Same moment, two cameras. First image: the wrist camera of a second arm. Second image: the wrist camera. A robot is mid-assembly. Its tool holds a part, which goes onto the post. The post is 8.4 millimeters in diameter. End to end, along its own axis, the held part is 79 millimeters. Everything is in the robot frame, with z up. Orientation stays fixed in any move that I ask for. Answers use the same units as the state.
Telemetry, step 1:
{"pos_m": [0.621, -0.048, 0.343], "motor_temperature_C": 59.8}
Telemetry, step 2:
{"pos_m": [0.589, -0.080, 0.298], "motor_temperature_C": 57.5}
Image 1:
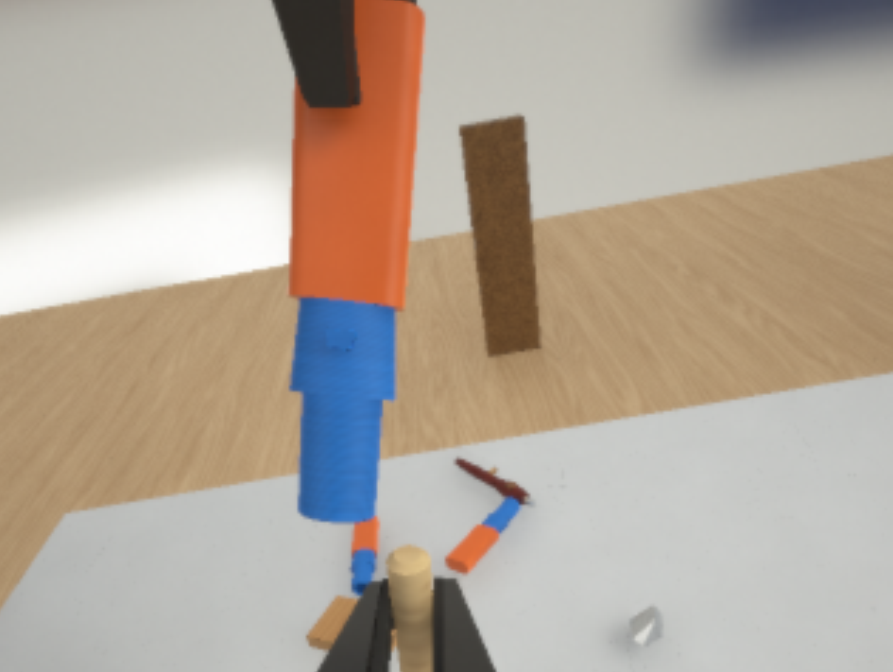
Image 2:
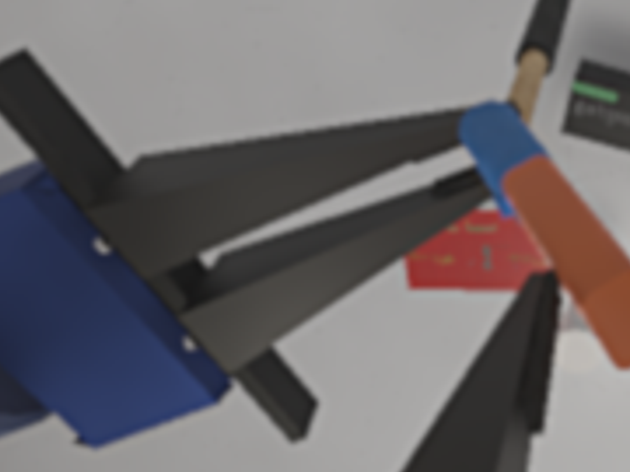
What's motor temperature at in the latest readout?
57.5 C

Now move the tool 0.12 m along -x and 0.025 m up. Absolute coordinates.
[0.469, -0.080, 0.323]
